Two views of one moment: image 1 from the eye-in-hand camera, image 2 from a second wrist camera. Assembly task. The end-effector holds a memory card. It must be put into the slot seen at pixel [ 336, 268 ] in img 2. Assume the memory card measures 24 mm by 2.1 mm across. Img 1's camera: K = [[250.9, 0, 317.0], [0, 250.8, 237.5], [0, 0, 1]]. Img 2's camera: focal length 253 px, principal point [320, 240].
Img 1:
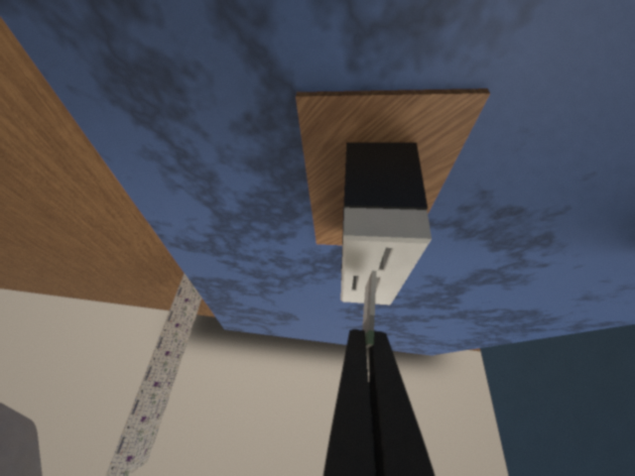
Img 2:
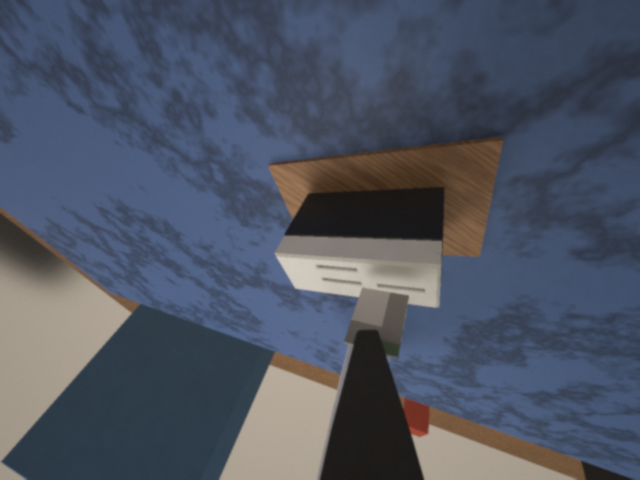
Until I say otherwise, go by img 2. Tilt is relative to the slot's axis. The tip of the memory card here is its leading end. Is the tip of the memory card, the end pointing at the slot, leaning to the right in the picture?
Yes
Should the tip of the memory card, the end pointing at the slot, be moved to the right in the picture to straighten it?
No
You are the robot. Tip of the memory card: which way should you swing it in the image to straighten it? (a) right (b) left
b
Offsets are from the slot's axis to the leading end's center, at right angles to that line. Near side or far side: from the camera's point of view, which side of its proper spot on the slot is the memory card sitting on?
Near side
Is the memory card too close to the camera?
Yes.
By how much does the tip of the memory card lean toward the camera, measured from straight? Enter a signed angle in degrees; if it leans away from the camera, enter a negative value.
-3°
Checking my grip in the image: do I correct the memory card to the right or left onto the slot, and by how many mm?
Left, 28.5 mm
